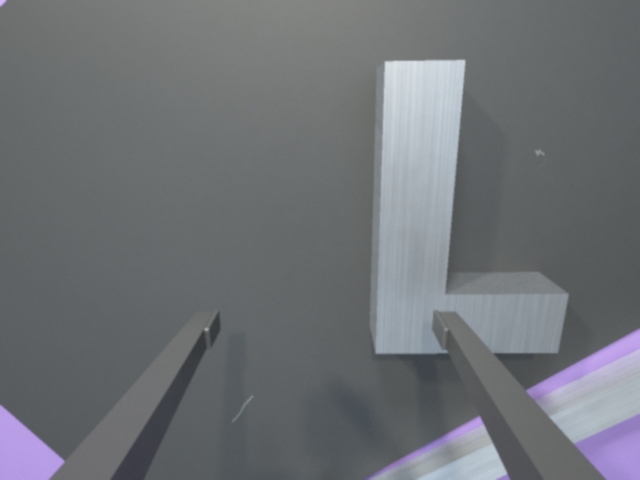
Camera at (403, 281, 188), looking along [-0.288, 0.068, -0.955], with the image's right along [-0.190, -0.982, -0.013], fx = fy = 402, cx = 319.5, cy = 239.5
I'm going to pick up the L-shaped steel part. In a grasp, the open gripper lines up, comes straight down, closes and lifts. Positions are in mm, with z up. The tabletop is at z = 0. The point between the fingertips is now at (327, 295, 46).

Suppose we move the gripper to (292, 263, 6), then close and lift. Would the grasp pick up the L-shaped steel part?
No

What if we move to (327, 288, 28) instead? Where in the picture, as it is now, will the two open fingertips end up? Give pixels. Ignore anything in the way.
(245, 297) and (438, 296)

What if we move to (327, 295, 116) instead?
(144, 465) and (510, 467)

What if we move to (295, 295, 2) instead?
(256, 332) and (417, 332)

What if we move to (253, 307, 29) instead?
(243, 439) and (415, 440)
